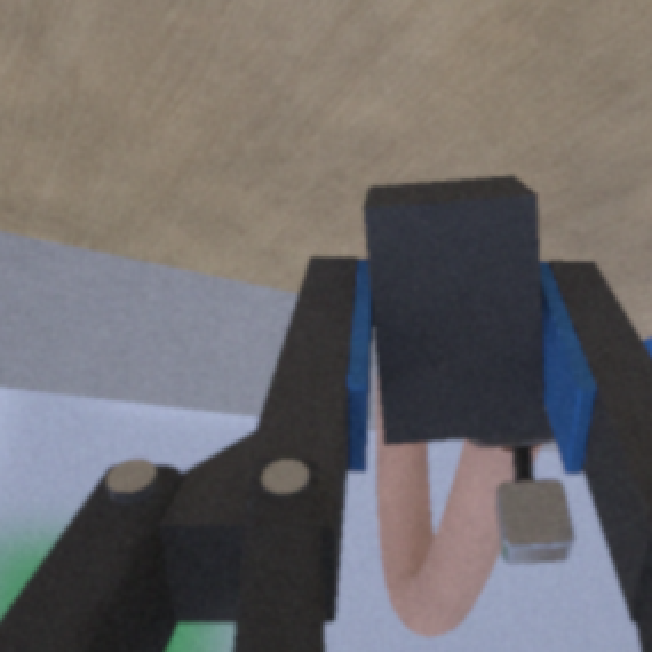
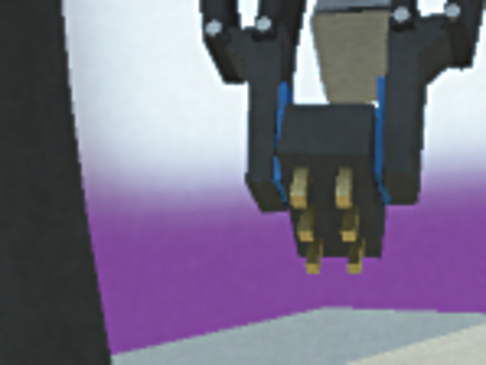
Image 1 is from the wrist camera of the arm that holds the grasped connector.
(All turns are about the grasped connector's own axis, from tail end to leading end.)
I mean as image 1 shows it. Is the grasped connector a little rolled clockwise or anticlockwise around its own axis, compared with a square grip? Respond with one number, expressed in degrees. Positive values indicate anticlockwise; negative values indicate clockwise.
+5.7
